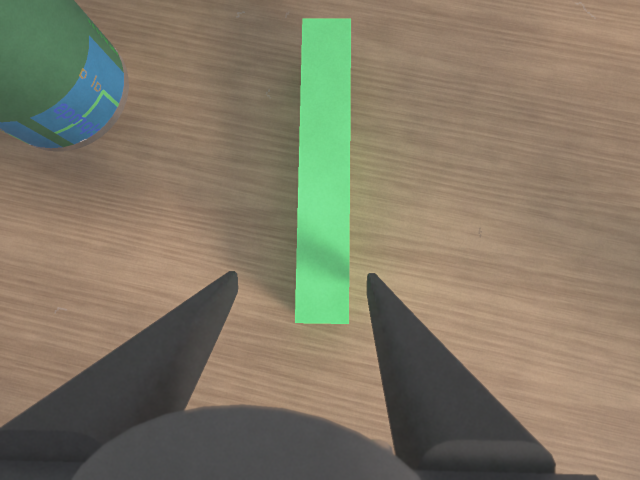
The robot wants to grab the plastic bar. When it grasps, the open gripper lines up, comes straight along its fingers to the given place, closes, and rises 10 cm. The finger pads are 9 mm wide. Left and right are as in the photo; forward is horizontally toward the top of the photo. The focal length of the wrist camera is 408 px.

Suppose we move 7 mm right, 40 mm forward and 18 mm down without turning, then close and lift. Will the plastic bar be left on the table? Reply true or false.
false
